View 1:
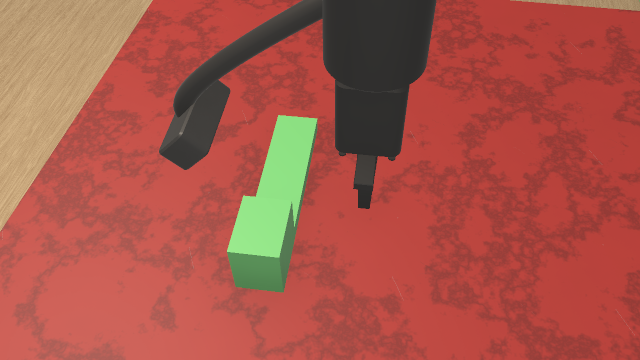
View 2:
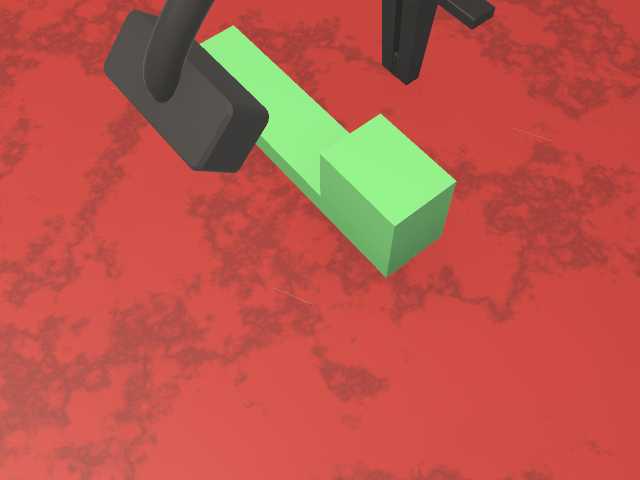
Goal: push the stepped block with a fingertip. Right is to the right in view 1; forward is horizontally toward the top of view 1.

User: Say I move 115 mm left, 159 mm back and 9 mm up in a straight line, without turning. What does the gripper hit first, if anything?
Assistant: The stepped block
